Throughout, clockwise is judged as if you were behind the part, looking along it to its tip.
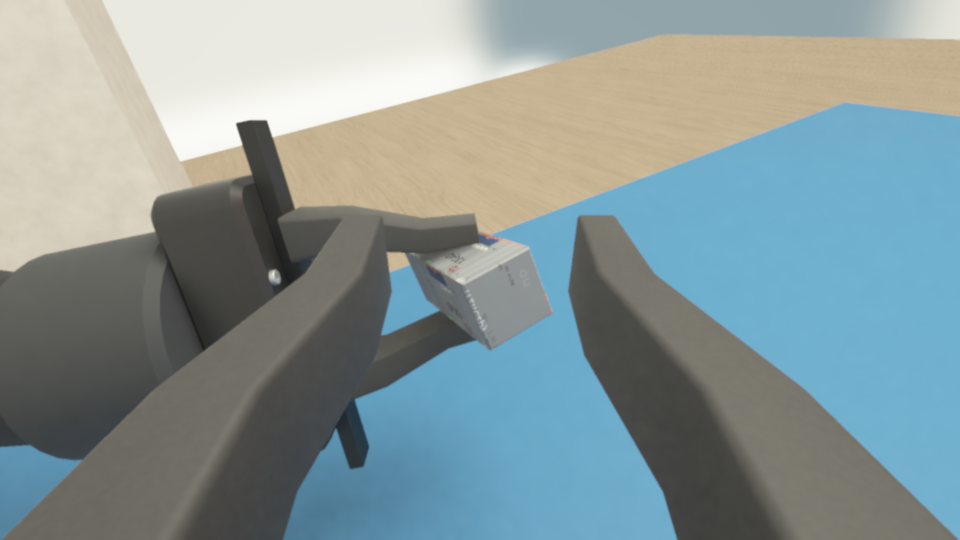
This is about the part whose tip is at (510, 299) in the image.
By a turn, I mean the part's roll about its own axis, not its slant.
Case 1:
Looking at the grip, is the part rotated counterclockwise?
No
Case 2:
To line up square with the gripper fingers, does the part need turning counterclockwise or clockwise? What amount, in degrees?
11 degrees counterclockwise
